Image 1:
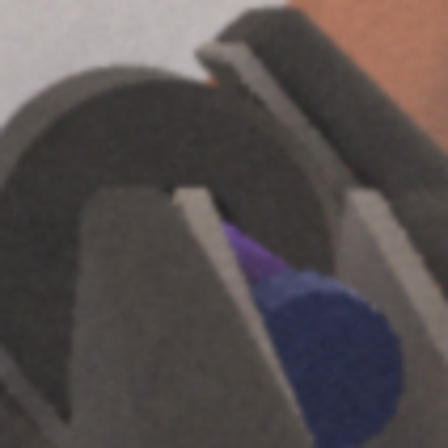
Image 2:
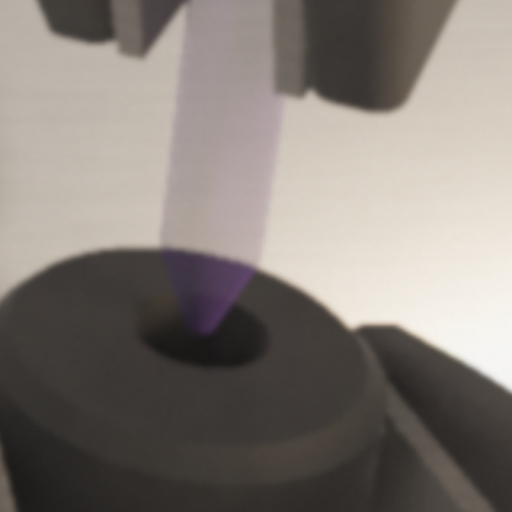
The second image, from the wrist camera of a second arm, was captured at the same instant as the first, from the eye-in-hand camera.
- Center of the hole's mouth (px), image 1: (182, 250)
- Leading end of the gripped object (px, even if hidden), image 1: (182, 249)
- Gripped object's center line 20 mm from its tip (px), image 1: (237, 295)
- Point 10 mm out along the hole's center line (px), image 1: (208, 272)
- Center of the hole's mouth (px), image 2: (199, 328)
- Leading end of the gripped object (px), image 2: (199, 326)
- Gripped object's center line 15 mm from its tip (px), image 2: (220, 169)
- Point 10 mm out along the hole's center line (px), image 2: (213, 226)
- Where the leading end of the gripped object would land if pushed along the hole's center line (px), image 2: (199, 327)
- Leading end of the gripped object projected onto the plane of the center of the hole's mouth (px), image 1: (182, 248)

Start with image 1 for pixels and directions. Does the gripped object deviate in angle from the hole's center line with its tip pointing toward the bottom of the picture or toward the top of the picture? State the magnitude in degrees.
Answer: 0°
